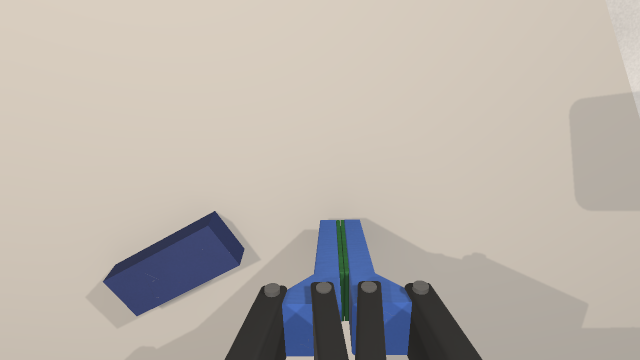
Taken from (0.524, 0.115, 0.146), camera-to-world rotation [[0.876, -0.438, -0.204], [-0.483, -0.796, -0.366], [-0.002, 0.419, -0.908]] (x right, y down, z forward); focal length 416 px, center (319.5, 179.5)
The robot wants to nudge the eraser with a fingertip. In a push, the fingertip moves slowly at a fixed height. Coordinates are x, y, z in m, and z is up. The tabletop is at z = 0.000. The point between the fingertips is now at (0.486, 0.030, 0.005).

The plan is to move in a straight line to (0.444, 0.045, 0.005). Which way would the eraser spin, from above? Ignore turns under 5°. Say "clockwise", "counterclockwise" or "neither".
neither

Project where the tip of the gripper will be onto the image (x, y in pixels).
(232, 256)

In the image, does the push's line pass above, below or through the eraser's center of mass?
Through it

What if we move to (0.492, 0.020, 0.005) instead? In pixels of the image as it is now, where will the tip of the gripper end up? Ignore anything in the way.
(363, 254)
